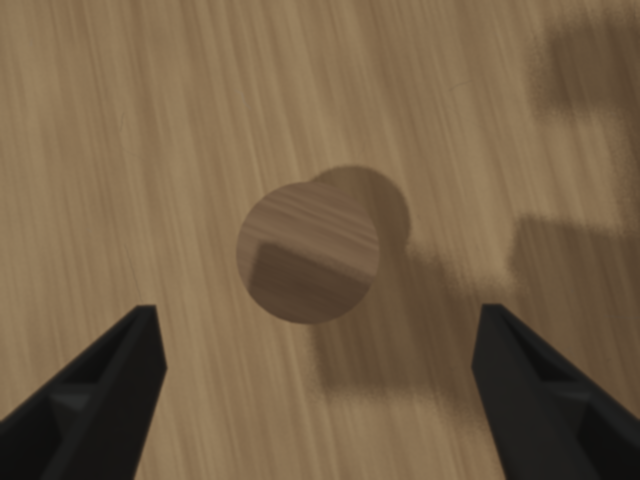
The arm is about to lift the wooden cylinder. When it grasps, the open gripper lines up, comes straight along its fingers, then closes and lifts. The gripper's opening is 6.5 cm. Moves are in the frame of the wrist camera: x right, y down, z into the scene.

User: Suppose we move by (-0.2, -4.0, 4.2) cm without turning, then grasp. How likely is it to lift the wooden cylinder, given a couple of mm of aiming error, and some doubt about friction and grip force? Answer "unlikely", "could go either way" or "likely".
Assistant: unlikely

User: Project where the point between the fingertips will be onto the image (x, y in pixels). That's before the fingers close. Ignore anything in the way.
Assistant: (311, 168)

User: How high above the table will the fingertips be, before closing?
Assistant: 3.4 cm

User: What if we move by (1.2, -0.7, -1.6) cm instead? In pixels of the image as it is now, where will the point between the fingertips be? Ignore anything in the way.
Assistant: (387, 312)

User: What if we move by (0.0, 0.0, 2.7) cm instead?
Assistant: (319, 318)

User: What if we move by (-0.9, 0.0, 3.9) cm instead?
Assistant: (287, 311)

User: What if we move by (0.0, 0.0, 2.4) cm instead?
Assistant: (319, 319)

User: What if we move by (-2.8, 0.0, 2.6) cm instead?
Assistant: (208, 318)

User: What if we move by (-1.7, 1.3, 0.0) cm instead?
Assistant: (238, 398)

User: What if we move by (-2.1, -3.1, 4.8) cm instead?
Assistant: (249, 202)
